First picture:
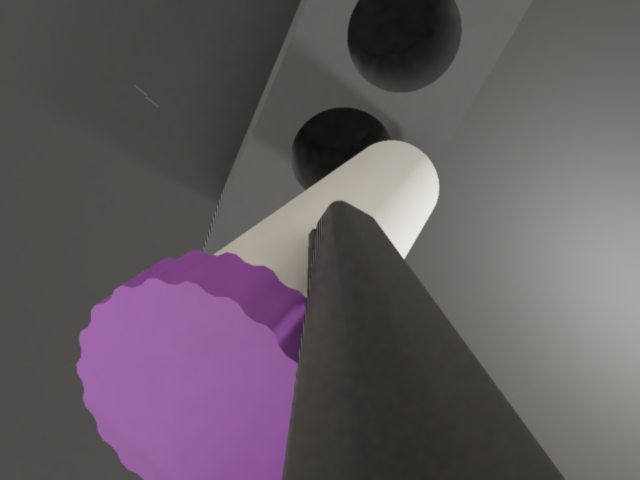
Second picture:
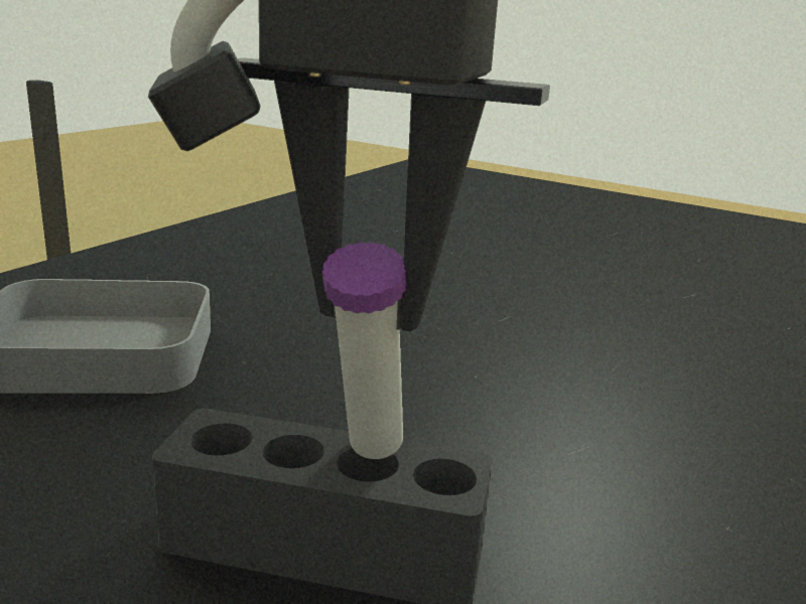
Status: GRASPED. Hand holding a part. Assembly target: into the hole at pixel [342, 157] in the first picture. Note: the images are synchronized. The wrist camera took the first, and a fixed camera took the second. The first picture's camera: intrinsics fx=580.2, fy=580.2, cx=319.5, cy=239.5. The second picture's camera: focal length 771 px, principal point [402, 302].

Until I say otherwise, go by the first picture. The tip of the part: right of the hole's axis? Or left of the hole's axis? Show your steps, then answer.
Tip at [393, 185], hole at [342, 157]
Gap along the axis ≈ 4.6 mm
Pushed straight in, it lands at [391, 179]
Its miss has a component of 43.8 px right
Scale that way ≈ 3.43 px/mm
Offset = 43.8 / 3.43 = 12.8 mm
Answer: right

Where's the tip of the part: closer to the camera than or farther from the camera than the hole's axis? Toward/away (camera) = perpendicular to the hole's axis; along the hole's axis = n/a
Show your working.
The first picture: tip at [393, 185], hole at [342, 157]
The second picture: tip at [376, 438], hole at [367, 463]
Let g be the gap along the axis, d the offset away from the first picture's camera, and s the offset to the right in the first picture
s ≈ 12.8 mm
In the first picture it looks 9.5 mm out along the axis: 0.36 g + 0.93 d - 0.1 s = 9.5
In the second picture it looks 12.4 mm out along the axis: 0.84 g + 0.23 d + 0.5 s = 12.4
Solving: g = 4.4 mm, d = 9.9 mm
Answer: farther

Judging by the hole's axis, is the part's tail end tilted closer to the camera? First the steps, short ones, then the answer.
Tip at [393, 185]
50 mm back along its center line: [340, 242]
If it were straight, that would be at [420, 280]
The difference has a component of 44.2 px closer to the camera
At about 3.99 px/mm, that's 44.2 / 3.99 = 11.1 mm
Its tail end leans asin(11.1 / 50) = 13° that way, so its tip points farther from the camera
Answer: yes

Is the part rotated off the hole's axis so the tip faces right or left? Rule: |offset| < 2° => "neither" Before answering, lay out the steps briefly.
Tip at [393, 185]
50 mm back along its center line: [340, 242]
If it were straight, that would be at [420, 280]
The difference has a component of 70.2 px left
At about 4.71 px/mm, that's 70.2 / 4.71 = 14.9 mm
Its tail end leans asin(14.9 / 50) = 17° that way, so its tip points right
Answer: right
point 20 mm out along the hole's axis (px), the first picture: [345, 186]
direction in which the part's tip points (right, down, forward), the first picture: [0.33, -0.32, 0.89]
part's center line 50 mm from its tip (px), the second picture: [371, 369]
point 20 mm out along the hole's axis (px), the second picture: [369, 427]
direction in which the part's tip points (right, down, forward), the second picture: [0.02, 0.73, 0.68]
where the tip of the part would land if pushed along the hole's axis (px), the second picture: [376, 446]

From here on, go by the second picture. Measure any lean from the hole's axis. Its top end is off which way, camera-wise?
Toward the camera.

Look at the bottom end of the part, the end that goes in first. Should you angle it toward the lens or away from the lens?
toward
